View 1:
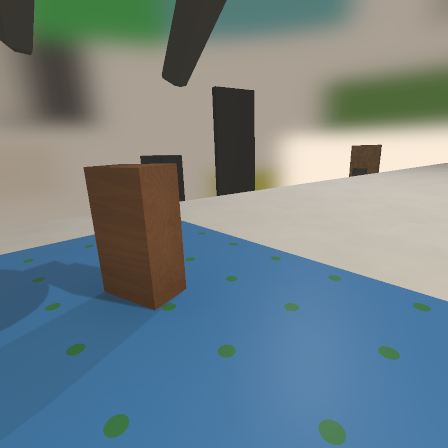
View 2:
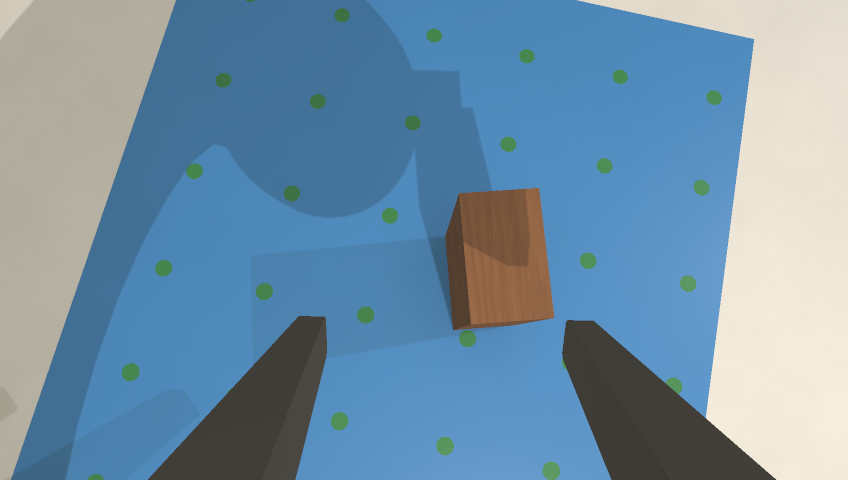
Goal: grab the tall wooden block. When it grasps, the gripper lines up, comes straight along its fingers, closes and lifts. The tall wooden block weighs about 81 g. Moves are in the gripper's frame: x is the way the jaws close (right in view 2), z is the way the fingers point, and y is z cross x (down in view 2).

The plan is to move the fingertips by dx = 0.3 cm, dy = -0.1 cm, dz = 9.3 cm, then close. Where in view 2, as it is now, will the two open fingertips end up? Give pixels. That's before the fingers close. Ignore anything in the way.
(365, 228) and (519, 231)

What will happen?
A finger hits the tall wooden block on the way in.
